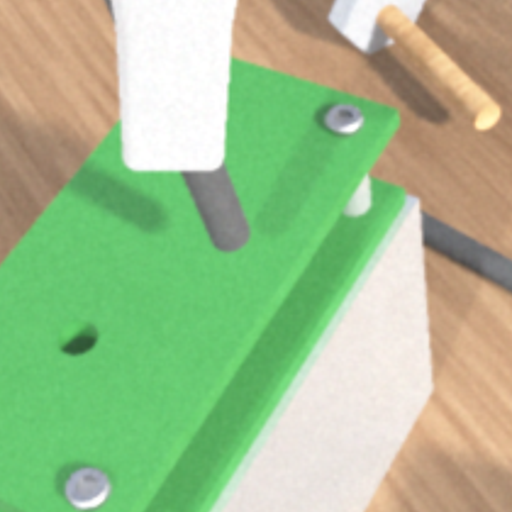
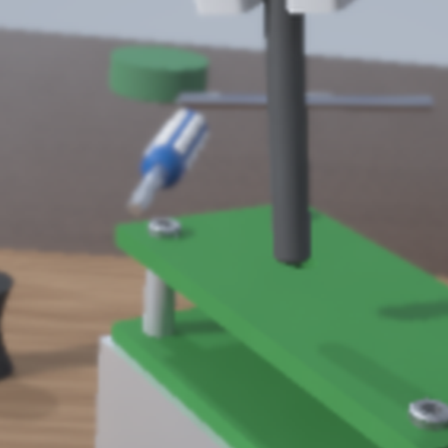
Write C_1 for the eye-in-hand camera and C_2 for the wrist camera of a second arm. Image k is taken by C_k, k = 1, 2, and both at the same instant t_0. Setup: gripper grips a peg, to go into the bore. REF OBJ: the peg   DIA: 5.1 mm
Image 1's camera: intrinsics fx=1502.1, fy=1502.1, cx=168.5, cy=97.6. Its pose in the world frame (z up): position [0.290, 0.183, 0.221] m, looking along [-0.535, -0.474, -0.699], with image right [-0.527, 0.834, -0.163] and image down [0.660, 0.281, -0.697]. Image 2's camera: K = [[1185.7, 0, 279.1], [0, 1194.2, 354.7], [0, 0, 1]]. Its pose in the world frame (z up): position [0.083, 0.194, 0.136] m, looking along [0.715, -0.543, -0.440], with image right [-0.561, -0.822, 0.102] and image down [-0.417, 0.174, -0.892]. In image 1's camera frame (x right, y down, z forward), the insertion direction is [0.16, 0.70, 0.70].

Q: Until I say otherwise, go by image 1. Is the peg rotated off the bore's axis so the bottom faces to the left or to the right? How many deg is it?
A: right, 6°
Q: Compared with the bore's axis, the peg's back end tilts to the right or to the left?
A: left
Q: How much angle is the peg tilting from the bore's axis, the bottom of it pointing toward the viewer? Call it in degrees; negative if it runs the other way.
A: -9
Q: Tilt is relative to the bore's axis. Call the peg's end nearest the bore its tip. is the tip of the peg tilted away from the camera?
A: yes
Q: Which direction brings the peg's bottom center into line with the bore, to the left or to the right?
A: left
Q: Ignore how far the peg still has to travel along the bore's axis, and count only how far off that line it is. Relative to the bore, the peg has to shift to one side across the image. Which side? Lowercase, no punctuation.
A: left
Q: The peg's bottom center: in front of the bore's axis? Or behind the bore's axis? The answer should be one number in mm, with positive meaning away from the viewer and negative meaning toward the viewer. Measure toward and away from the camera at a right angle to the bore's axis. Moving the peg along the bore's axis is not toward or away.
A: 2
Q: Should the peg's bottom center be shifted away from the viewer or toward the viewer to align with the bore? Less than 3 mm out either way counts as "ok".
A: ok
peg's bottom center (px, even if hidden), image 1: (231, 236)
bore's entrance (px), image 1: (77, 337)
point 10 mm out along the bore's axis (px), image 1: (60, 289)
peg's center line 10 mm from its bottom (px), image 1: (214, 196)
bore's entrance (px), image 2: (300, 261)
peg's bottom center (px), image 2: (292, 260)
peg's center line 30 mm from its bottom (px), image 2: (284, 22)
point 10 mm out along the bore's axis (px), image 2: (307, 198)
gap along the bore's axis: 9 mm
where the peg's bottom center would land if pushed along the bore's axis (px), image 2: (285, 320)
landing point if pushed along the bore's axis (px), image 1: (240, 279)
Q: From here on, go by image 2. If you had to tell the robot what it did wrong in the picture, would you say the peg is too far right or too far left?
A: I'd say it's too far left.
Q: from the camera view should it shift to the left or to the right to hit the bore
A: to the right
